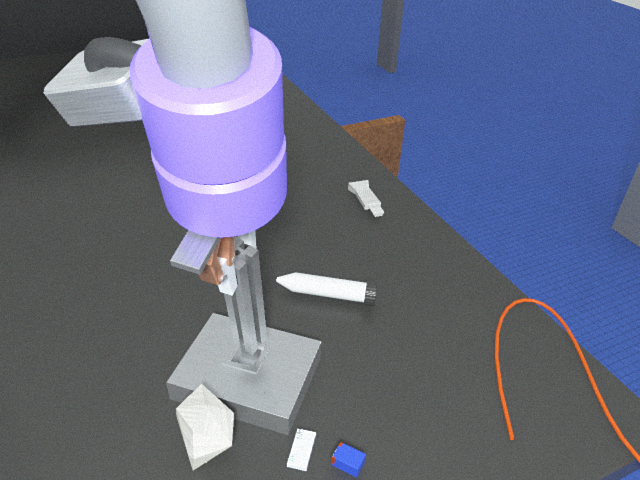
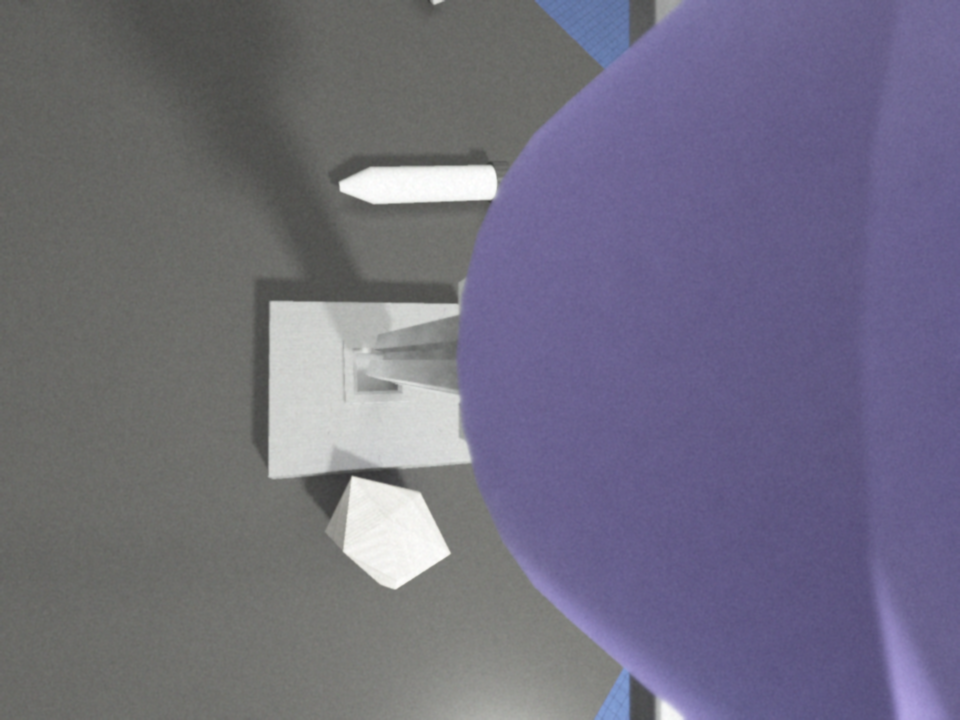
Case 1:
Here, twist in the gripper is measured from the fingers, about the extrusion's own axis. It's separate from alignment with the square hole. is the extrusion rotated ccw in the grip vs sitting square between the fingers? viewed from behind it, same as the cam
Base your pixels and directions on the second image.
no
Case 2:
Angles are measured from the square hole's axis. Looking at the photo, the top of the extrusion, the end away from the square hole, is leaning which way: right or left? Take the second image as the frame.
right
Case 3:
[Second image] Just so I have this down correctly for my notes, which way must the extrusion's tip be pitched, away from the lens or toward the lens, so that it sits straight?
Toward
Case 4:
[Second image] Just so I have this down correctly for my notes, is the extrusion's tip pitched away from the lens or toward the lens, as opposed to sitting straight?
Away
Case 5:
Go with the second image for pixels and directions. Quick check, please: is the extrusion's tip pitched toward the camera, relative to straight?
No
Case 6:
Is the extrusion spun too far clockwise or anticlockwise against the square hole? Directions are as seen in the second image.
clockwise
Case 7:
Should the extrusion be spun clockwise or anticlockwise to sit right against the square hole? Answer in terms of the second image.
anticlockwise
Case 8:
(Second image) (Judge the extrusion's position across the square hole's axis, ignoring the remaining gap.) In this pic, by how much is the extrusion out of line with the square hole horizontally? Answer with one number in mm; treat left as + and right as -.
-5 mm
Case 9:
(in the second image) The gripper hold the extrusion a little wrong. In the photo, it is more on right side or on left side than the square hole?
Right side
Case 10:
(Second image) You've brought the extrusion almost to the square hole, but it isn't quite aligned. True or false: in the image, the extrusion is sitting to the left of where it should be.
False
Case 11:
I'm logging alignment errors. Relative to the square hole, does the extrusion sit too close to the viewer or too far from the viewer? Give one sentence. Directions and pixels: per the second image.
It sits too far from the viewer.
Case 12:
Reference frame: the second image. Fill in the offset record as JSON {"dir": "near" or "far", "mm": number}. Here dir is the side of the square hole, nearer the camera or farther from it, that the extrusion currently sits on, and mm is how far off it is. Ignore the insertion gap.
{"dir": "far", "mm": 2}
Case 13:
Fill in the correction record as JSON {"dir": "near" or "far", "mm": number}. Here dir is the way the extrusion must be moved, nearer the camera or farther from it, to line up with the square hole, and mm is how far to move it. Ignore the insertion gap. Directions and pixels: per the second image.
{"dir": "near", "mm": 2}
